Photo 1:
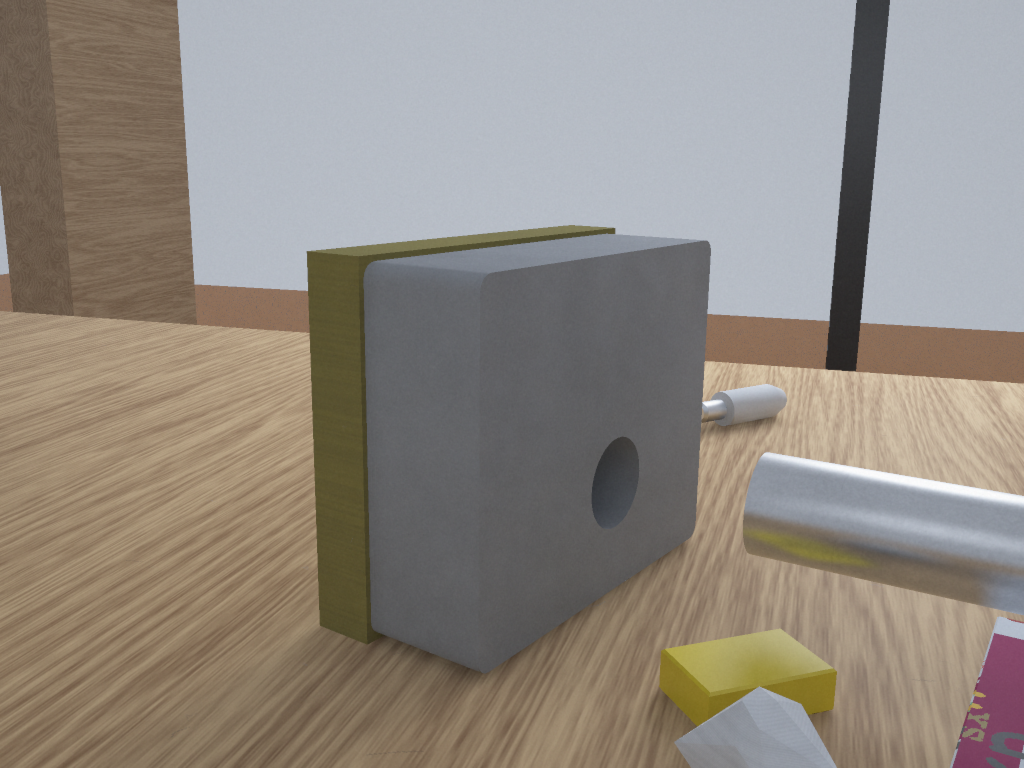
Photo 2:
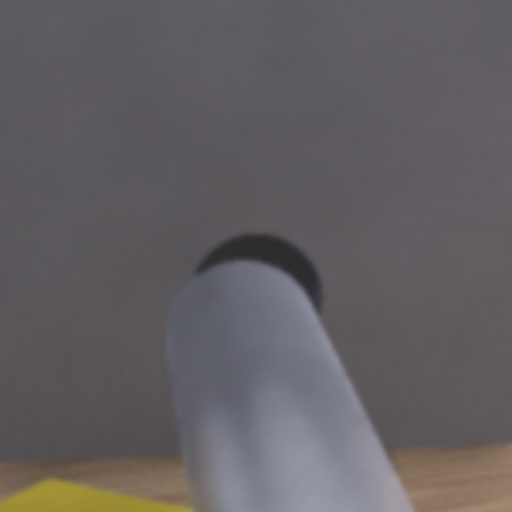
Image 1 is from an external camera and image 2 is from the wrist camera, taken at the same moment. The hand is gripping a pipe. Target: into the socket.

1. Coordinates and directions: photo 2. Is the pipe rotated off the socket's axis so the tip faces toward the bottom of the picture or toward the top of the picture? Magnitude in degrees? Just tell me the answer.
0.3° up
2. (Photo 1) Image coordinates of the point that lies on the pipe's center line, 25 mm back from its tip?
x=864, y=523
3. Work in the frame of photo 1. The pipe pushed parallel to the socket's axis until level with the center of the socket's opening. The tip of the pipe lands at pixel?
x=612, y=470
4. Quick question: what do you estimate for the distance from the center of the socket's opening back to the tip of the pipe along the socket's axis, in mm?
41.8
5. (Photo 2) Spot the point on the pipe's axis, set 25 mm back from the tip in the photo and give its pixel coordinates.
x=254, y=378
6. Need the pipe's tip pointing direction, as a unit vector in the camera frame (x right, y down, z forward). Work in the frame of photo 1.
[-0.86, -0.14, 0.49]
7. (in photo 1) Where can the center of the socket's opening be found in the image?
x=616, y=482
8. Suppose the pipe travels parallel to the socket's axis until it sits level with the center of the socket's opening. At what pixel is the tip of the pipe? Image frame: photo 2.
x=244, y=278
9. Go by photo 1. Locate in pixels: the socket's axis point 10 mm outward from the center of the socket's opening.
x=648, y=490
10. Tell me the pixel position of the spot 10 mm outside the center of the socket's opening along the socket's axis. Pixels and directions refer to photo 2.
x=256, y=311
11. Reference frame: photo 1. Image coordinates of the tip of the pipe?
x=759, y=503
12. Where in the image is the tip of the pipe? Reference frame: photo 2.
x=241, y=335
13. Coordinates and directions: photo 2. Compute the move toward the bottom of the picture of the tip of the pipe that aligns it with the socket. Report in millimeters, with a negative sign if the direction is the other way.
+4.0
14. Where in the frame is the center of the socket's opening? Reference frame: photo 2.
x=256, y=298
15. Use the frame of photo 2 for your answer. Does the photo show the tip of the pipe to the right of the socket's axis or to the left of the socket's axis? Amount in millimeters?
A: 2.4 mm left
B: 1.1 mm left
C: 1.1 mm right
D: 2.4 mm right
A
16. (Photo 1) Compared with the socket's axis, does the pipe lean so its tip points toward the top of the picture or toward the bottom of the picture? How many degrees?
1.5° down
